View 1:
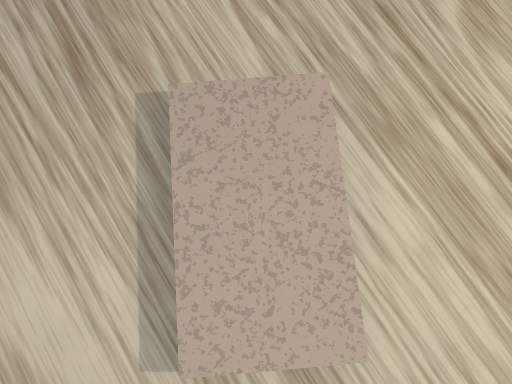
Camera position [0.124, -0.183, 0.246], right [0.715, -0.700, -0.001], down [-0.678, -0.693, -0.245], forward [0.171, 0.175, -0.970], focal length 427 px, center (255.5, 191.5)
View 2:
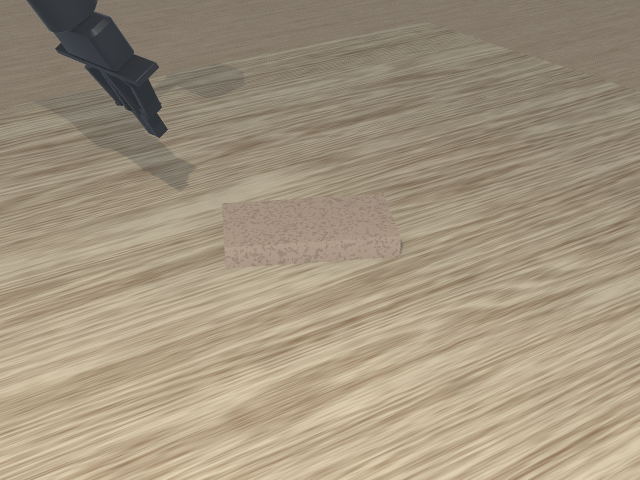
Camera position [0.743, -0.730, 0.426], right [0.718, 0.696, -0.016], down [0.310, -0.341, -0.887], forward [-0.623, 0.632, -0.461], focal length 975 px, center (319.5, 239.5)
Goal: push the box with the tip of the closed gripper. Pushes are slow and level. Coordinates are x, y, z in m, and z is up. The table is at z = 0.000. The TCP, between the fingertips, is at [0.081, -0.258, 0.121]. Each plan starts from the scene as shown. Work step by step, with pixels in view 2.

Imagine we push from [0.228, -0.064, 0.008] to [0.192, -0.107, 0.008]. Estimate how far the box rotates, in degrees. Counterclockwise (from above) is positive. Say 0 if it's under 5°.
Center of mass: [308, 229]
Path: [425, 223] to [367, 226]
Looking along the push, its line passes 0.001 m right of the center of mass.
That leaves almost no lever to turn it.
Answer: 0

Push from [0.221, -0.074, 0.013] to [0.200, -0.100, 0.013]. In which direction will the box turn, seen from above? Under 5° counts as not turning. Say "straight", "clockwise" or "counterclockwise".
Center of mass: [308, 229]
Path: [412, 219] to [378, 222]
The line of the push goes through the center of mass.
That leaves almost no lever to turn it.
Answer: straight
